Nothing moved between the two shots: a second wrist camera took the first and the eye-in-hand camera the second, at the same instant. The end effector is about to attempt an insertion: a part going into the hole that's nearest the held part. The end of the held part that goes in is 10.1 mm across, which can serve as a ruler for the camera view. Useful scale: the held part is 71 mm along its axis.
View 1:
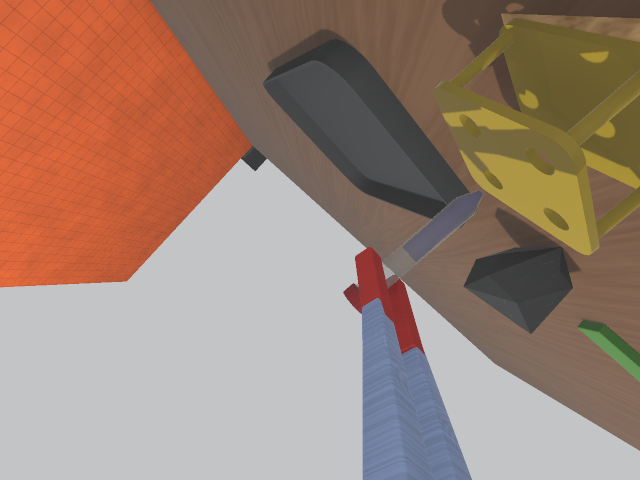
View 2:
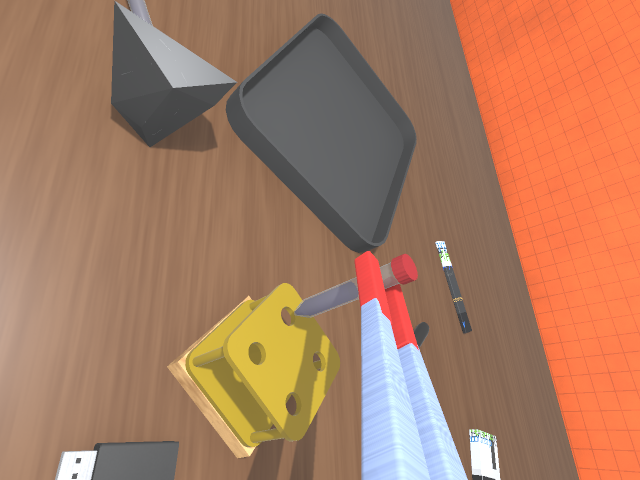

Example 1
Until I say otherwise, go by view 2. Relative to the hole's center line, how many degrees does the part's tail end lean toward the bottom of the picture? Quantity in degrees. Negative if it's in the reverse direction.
0
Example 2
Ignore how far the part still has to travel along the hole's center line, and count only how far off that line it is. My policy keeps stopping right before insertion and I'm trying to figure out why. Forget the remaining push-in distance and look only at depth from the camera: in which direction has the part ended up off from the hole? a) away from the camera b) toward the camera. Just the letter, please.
b
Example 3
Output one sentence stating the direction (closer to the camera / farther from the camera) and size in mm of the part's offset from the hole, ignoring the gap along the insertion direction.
The part is 0.8 mm closer to the camera.
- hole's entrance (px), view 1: [492, 179]
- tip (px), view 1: [482, 191]
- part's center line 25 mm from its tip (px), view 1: [435, 231]
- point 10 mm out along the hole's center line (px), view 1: [473, 195]
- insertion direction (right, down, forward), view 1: [0.74, -0.66, -0.09]
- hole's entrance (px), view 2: [288, 316]
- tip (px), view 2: [295, 313]
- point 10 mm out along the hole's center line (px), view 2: [301, 311]
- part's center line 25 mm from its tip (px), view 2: [330, 299]
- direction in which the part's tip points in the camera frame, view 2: [-0.74, 0.38, 0.55]
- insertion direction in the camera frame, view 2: [-0.74, 0.38, 0.55]
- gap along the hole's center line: 6.4 mm
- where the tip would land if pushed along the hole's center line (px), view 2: [287, 316]
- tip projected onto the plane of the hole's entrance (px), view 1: [494, 181]
